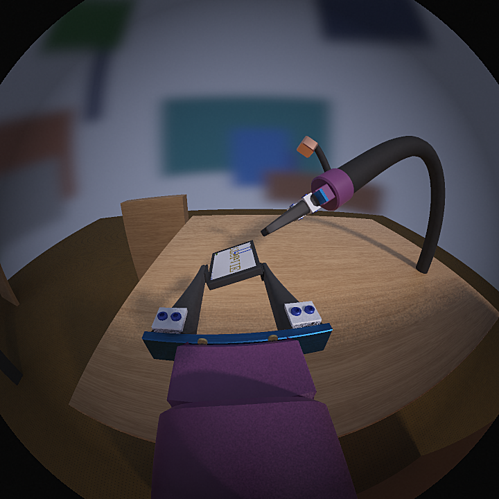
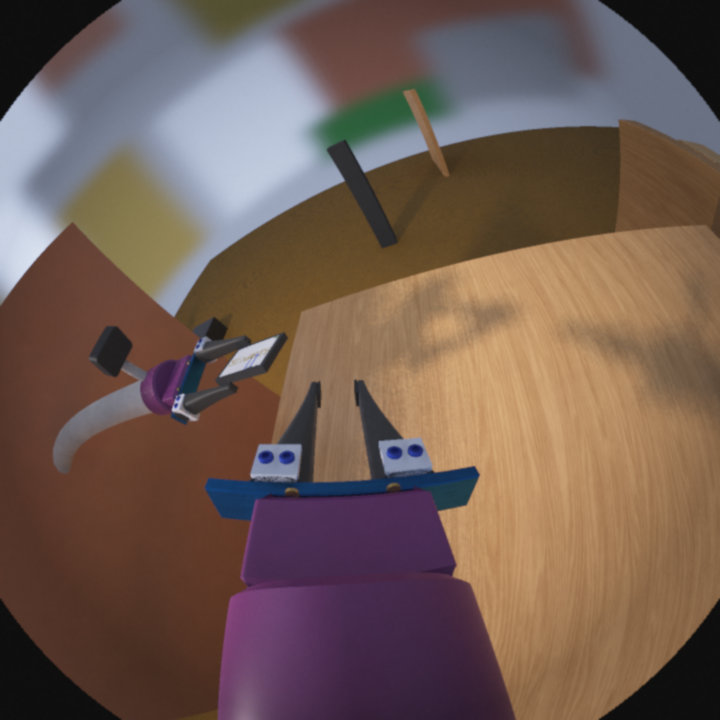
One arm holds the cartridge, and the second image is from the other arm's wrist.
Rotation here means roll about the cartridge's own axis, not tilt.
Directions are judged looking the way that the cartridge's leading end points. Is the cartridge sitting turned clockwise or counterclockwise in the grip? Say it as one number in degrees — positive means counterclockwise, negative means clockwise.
18

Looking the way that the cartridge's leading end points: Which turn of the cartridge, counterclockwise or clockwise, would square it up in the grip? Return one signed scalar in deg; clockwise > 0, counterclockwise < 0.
18
